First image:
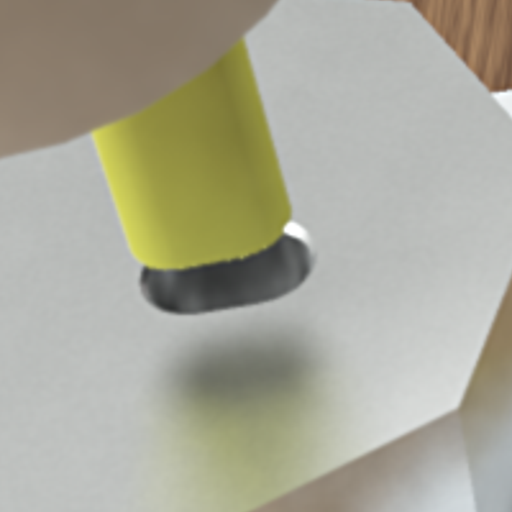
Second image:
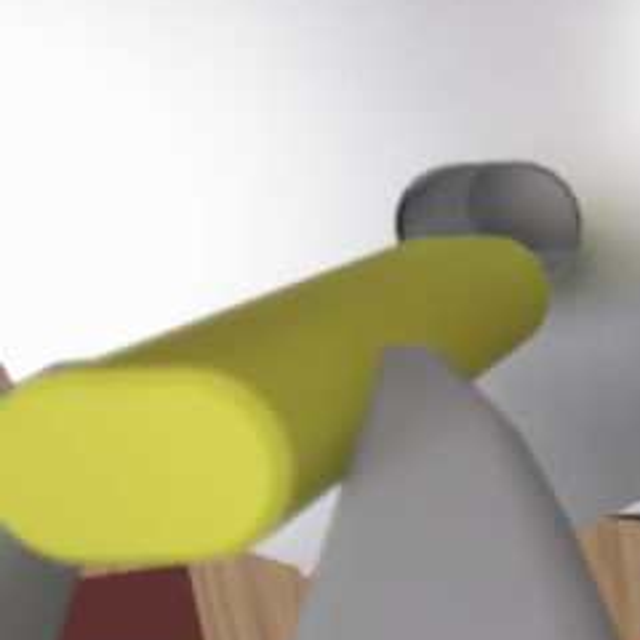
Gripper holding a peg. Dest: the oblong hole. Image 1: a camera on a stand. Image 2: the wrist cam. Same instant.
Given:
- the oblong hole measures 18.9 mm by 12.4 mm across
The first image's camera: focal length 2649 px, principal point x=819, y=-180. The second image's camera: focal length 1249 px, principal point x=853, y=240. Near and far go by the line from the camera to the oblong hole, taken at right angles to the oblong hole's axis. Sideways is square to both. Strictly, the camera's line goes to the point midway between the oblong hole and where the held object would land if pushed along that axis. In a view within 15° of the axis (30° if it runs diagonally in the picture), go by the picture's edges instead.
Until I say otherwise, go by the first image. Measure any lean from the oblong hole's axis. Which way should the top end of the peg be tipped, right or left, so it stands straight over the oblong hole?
It should be tipped right.
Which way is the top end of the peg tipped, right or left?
It's tipped left.
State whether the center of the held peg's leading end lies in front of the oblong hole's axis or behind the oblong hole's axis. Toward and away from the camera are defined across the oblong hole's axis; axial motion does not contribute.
in front
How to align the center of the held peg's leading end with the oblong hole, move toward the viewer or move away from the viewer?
away
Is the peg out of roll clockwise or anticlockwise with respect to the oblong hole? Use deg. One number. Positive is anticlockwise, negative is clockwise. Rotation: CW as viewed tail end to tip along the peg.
-1
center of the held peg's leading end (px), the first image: x=212, y=231
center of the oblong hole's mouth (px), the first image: x=228, y=267
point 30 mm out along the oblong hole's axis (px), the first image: x=182, y=68
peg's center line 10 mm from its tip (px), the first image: x=192, y=165
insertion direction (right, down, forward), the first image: [0.04, 0.82, 0.57]
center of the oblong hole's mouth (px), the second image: x=488, y=225
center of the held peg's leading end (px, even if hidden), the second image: x=463, y=292
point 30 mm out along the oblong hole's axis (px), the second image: x=391, y=268
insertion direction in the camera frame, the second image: [-0.01, -0.13, 0.99]
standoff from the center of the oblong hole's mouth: 1.08 cm
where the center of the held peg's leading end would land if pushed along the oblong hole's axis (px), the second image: x=492, y=275
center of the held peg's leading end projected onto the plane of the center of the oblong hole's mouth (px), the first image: x=229, y=300
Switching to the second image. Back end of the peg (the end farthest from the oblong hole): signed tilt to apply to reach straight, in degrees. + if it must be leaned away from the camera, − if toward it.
-3°
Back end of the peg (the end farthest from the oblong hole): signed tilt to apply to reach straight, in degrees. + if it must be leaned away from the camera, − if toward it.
-3°
